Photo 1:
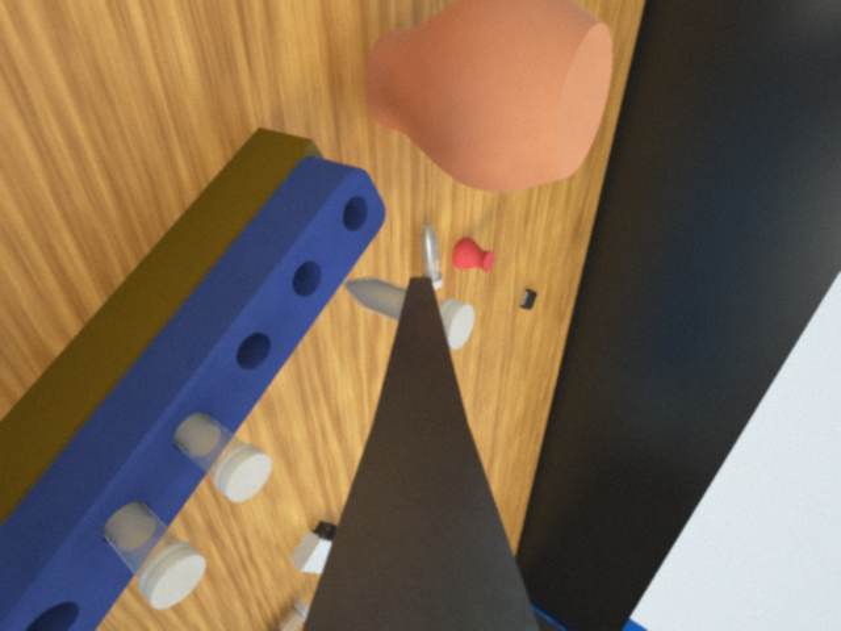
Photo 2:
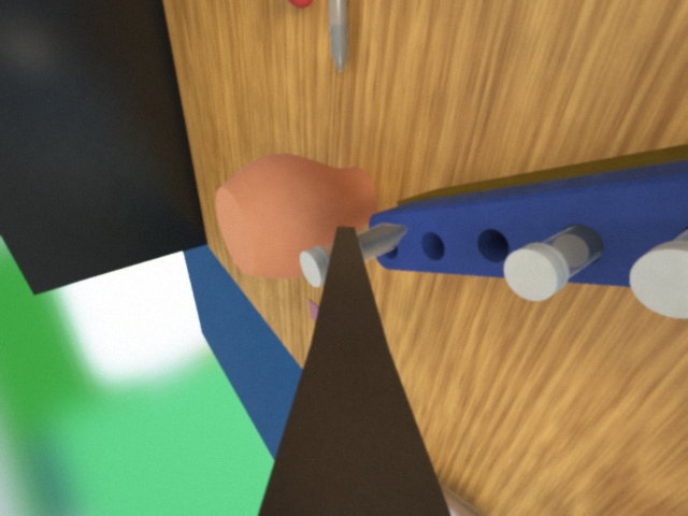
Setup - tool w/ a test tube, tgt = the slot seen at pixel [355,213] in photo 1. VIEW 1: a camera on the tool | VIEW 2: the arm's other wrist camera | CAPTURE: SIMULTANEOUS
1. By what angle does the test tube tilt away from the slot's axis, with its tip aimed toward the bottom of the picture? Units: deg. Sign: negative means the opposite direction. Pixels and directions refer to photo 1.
2
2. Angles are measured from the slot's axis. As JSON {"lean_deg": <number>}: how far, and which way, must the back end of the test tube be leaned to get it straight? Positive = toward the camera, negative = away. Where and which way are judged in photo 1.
{"lean_deg": -2}
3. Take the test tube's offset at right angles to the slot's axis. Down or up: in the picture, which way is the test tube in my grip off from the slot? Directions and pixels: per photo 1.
down
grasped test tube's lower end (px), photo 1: (346, 284)
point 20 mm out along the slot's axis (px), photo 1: (404, 229)
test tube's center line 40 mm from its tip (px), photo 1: (450, 323)
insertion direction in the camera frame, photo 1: [-0.80, -0.34, 0.48]
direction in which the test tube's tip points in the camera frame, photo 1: [-0.80, -0.30, 0.51]
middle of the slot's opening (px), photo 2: (388, 246)
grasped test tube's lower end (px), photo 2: (404, 228)
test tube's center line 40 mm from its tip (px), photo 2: (319, 265)
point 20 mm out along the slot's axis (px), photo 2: (353, 260)
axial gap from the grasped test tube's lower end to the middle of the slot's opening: 6 mm
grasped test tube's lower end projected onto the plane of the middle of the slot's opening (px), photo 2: (416, 224)
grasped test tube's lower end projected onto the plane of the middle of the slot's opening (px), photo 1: (333, 278)
